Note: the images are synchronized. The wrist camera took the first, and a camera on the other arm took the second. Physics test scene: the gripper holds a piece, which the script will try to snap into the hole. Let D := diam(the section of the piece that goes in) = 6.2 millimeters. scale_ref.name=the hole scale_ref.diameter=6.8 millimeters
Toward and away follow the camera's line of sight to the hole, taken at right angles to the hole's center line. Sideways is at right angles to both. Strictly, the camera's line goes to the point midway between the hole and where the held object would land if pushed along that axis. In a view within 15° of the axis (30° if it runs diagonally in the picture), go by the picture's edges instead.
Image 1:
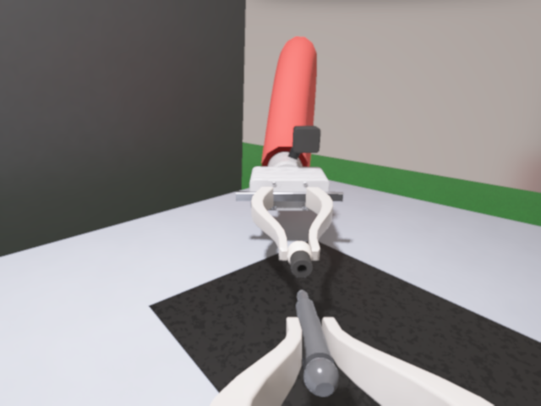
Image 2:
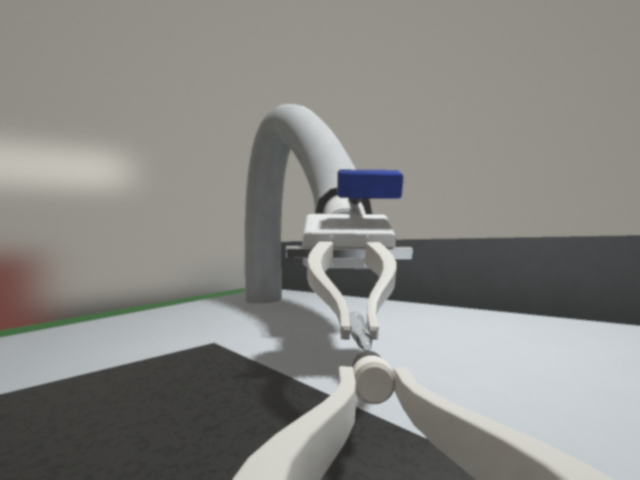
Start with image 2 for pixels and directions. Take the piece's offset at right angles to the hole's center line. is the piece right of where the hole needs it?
yes

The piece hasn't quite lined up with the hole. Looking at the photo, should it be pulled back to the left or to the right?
It should be pulled back to the left.

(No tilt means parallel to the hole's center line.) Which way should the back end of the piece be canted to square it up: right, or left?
It should be canted right.

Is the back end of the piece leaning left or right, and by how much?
Left, 2°

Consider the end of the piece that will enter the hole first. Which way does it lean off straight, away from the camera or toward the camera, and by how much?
Away from the camera, 3°

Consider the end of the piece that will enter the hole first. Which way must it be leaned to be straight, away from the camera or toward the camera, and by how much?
Toward the camera, 3°

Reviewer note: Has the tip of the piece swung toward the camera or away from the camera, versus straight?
The tip has swung 3° away from the camera.
